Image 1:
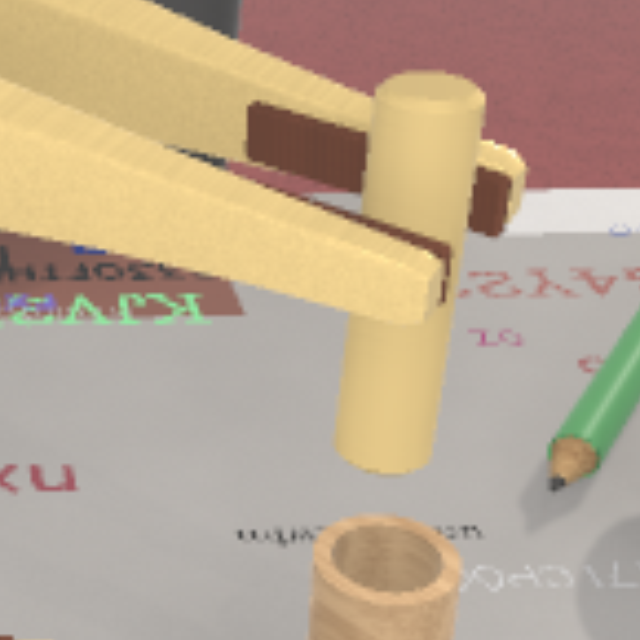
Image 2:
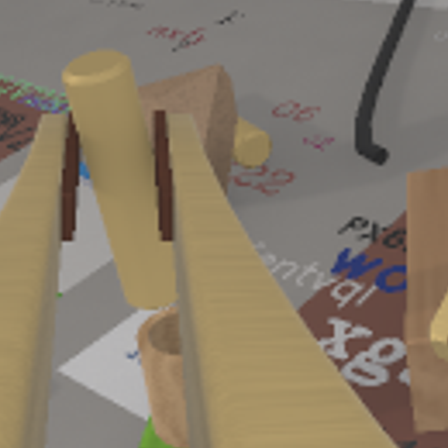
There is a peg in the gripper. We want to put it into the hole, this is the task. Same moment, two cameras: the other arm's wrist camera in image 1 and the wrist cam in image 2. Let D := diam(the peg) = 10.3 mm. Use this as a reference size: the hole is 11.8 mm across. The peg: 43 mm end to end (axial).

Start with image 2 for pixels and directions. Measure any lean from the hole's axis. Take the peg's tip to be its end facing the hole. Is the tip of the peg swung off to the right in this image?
Yes.

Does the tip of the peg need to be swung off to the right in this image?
No.

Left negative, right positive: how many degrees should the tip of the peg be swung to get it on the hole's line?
-5°

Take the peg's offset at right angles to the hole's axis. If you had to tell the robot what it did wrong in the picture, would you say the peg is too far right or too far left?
I'd say it's too far left.

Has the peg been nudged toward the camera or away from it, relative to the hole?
Toward it
